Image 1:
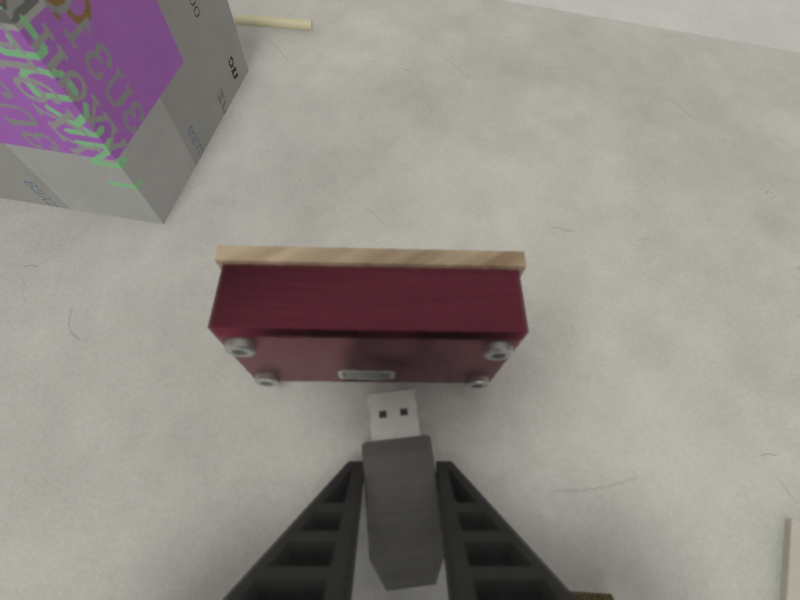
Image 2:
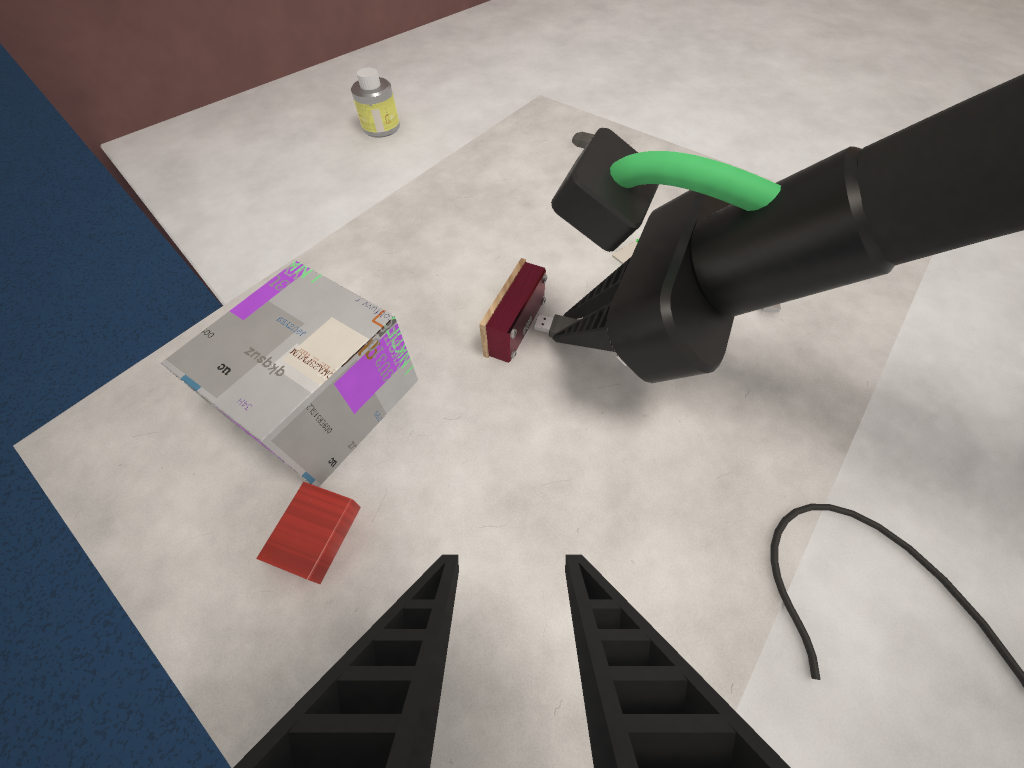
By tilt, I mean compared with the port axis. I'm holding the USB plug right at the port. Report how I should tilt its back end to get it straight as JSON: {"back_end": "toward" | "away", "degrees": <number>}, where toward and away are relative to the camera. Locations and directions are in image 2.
{"back_end": "toward", "degrees": 4}

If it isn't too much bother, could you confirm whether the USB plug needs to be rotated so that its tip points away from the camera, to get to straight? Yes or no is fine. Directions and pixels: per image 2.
Yes

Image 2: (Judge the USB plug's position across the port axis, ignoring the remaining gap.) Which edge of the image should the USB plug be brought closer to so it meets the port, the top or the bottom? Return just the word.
bottom

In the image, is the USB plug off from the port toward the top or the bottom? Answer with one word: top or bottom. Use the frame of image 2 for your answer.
top

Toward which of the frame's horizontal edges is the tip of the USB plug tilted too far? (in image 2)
Toward the bottom edge

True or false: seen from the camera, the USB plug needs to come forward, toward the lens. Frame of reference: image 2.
True

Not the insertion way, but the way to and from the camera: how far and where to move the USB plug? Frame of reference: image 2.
5 mm closer to the camera
